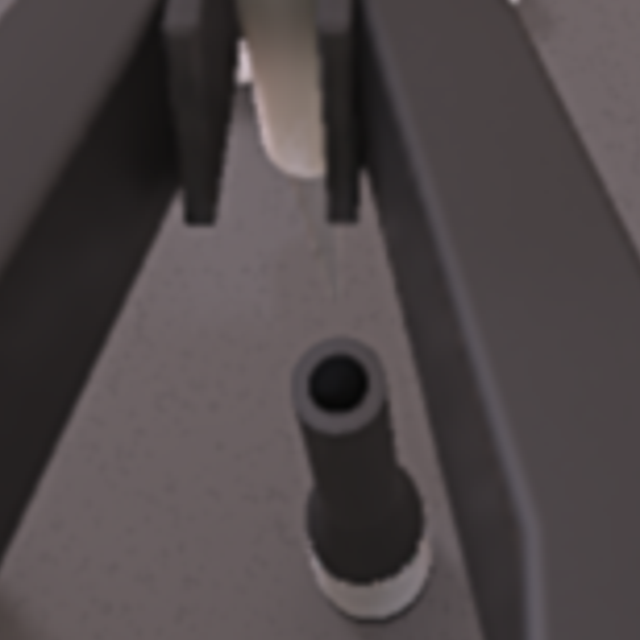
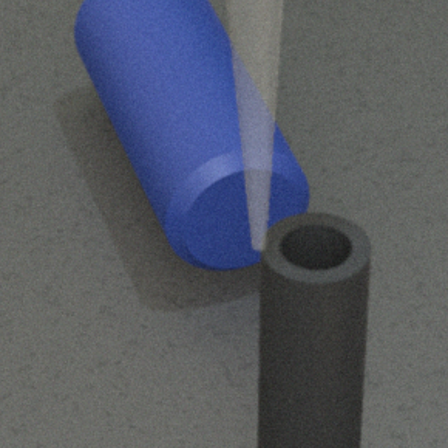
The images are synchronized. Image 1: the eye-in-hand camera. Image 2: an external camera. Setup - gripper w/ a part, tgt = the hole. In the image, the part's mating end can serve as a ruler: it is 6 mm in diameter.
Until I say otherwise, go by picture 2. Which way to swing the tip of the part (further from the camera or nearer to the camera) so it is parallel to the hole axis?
Nearer
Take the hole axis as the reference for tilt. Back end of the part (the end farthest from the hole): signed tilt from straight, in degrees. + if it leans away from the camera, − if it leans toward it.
-2°
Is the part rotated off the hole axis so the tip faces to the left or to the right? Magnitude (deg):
1° right
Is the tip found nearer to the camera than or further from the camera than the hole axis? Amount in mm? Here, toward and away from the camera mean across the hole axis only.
5.7 mm nearer
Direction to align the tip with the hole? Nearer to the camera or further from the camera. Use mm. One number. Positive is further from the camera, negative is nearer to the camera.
5.7
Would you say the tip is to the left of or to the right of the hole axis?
Left
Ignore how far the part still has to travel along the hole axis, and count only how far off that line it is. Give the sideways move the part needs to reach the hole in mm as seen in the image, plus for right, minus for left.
+5.2 mm
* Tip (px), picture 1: [336, 298]
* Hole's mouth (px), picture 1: [338, 384]
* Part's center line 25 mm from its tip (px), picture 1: [320, 197]
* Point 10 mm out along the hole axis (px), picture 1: [332, 352]
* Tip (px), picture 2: [259, 246]
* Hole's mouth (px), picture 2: [316, 247]
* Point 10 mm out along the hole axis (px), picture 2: [319, 160]
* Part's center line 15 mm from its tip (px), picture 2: [256, 112]
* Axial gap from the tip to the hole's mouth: 4.6 mm
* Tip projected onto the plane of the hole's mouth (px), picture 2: [258, 285]
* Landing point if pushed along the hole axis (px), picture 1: [339, 313]
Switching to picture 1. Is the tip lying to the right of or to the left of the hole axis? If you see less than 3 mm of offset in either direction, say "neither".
neither
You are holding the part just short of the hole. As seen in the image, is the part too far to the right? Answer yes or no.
Yes
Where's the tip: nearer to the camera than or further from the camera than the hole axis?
Further
